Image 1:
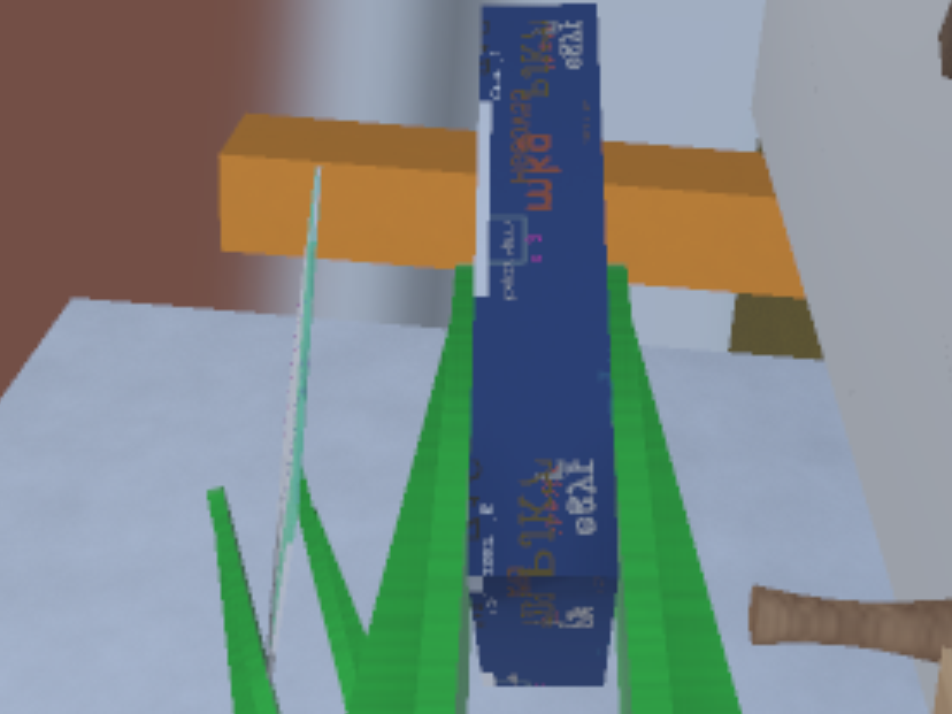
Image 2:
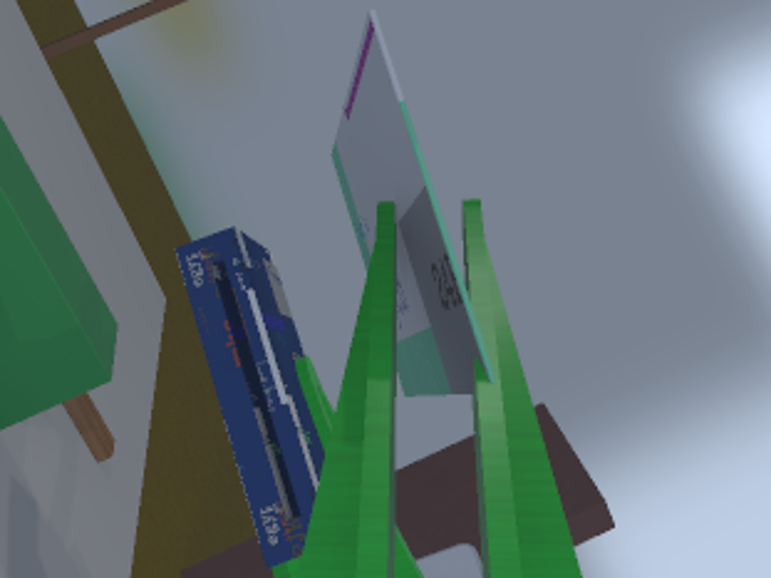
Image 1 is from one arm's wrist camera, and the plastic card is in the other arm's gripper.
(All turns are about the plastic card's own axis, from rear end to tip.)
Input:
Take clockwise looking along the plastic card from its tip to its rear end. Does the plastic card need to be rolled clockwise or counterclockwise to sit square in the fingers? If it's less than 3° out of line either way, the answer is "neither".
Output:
Counterclockwise
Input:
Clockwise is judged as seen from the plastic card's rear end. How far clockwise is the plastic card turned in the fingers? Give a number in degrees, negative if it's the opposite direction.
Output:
-17
